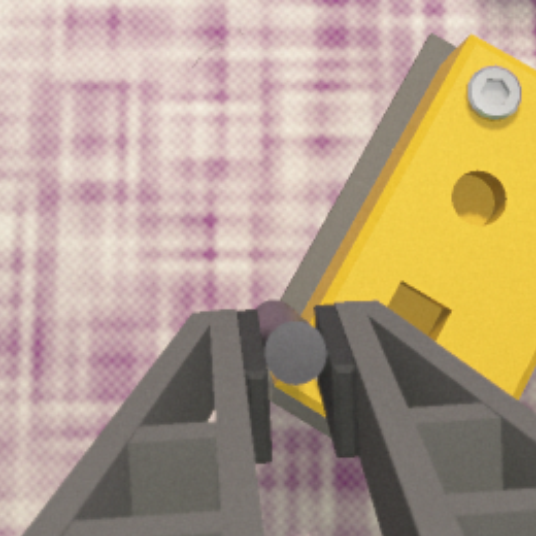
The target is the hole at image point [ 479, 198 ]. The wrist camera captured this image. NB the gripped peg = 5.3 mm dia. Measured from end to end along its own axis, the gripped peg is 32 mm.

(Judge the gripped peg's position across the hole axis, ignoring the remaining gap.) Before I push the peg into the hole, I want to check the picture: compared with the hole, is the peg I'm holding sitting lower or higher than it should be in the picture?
lower
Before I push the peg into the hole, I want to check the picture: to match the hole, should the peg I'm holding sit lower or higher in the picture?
higher
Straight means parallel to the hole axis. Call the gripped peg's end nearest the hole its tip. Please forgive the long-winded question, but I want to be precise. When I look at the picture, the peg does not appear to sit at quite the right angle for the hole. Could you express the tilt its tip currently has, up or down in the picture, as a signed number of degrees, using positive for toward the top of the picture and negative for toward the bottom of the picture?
+2°
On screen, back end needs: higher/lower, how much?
Higher, 2°
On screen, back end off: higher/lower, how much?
Lower, 2°
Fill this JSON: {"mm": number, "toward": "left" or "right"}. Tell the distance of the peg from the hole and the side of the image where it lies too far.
{"mm": 24, "toward": "left"}
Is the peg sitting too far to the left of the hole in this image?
Yes
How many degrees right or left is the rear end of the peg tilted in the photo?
2° right.
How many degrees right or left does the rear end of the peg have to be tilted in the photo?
2° left.
